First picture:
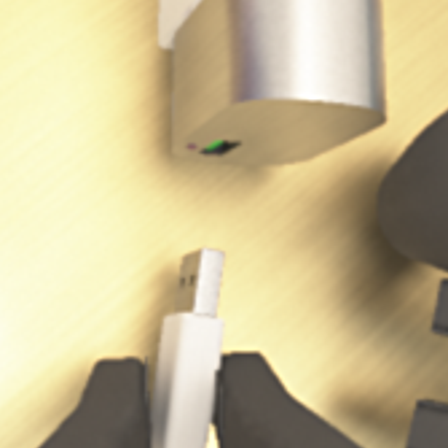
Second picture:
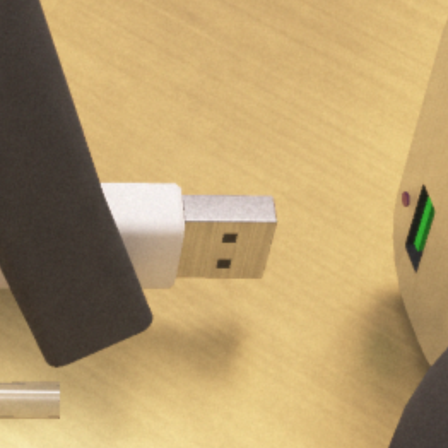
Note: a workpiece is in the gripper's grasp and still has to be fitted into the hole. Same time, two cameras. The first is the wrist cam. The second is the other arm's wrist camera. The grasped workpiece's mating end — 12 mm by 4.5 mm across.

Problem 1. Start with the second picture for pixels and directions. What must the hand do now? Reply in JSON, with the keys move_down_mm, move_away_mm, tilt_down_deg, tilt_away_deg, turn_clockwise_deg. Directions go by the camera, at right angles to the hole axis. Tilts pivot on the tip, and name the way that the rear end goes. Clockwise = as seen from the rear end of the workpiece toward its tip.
{"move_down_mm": 1.2, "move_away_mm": -2.5, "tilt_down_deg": 7, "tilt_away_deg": -3, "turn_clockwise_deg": -2}
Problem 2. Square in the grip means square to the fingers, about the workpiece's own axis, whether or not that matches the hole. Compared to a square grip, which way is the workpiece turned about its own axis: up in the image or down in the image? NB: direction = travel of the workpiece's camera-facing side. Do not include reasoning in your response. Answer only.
down
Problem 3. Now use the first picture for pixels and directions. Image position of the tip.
(203, 253)
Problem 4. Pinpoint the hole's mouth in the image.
(219, 148)
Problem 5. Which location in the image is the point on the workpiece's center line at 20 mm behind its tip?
(188, 361)
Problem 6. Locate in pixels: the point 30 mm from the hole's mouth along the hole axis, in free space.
(216, 310)
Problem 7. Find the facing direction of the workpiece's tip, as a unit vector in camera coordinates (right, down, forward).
[0.15, -0.98, 0.16]
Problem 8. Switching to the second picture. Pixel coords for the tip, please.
(268, 237)
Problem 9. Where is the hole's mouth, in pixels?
(419, 229)
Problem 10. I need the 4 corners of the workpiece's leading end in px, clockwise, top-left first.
(273, 194), (278, 221), (262, 279), (258, 252)
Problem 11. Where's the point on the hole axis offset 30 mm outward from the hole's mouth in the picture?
(195, 255)
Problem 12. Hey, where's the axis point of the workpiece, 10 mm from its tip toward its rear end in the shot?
(191, 237)
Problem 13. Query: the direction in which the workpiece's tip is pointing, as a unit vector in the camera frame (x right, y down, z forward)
[0.99, 0.00, 0.11]
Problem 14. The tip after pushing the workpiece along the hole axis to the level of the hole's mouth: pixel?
(412, 220)
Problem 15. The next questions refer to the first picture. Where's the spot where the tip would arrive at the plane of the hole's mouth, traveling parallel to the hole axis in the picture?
(205, 148)
